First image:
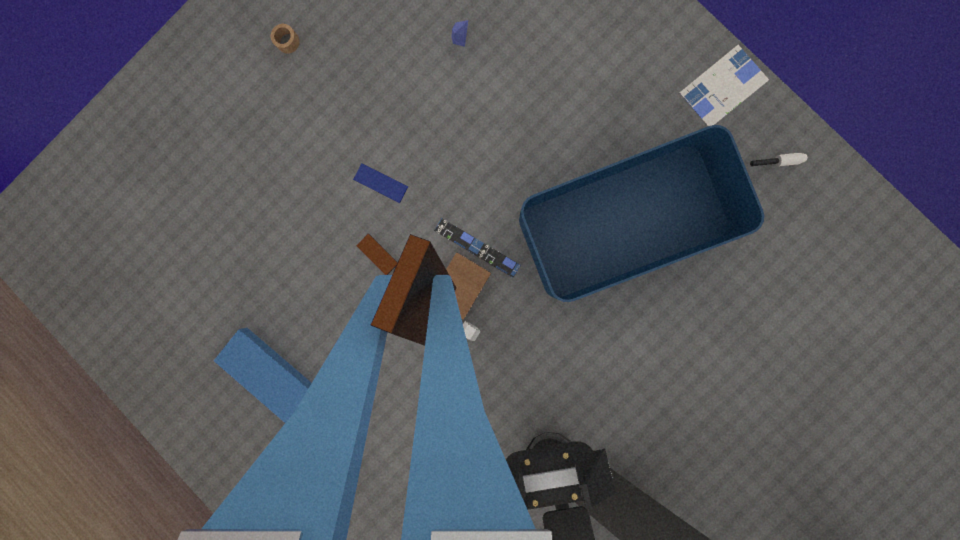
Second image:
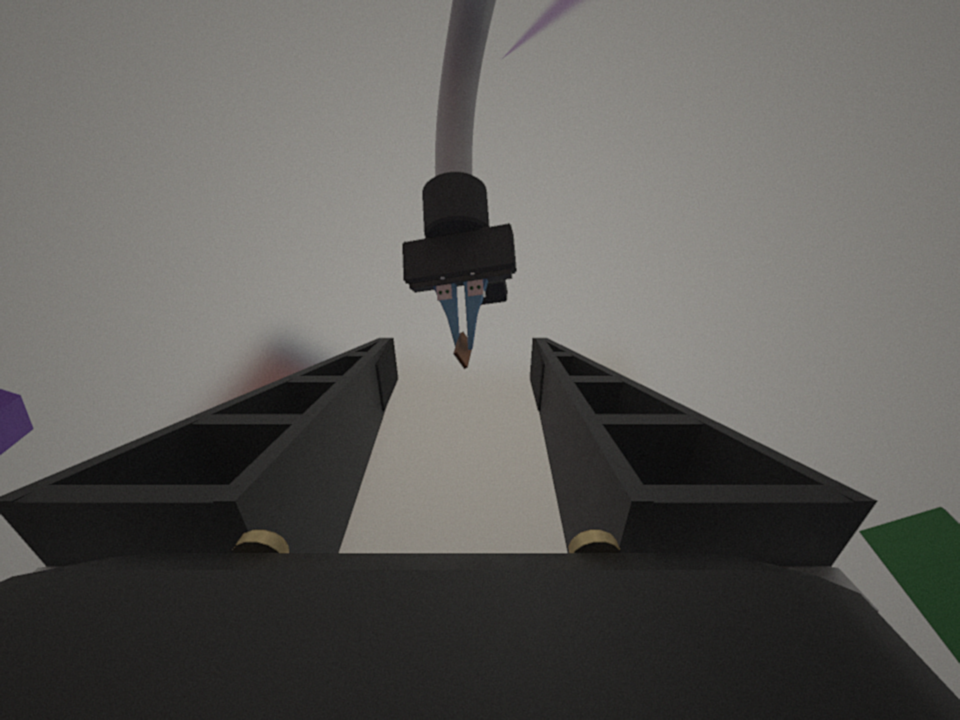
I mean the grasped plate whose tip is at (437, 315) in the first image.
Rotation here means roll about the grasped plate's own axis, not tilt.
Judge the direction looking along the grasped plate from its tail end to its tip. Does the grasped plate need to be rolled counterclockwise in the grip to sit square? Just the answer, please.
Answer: Yes

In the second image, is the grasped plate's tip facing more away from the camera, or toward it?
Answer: Toward

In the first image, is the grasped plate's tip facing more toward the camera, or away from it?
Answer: Away
